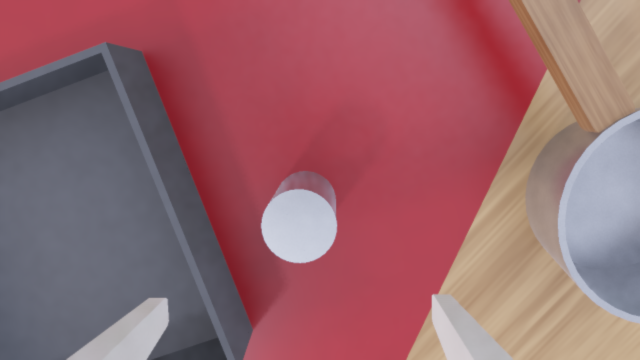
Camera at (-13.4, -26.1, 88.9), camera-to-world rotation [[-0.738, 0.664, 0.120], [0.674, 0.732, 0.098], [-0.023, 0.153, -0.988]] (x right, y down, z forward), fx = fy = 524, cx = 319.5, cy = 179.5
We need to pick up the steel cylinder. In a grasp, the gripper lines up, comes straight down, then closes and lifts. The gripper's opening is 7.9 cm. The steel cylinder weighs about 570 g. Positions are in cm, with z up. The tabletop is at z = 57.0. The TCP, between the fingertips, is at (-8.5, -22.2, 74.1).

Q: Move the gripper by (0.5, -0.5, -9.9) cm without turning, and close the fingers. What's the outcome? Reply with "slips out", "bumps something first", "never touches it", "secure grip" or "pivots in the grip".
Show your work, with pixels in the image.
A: Open fingertips: (216, 228) and (378, 226)
Their height above the table: 7.2 cm
Way in: clear.
Between the pads: nothing. They close 0.5 cm short of it.
Answer: never touches it

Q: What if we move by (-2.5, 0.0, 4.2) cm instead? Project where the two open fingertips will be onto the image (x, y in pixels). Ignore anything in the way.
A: (190, 312) and (561, 308)

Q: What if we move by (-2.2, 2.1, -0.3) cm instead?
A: (271, 309) and (533, 305)

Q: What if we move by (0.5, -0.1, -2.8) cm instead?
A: (179, 285) and (403, 282)

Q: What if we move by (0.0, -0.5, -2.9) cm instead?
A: (183, 268) and (406, 265)

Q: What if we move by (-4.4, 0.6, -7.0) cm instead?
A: (302, 186) and (490, 183)

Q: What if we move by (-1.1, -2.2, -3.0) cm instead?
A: (171, 212) and (398, 208)
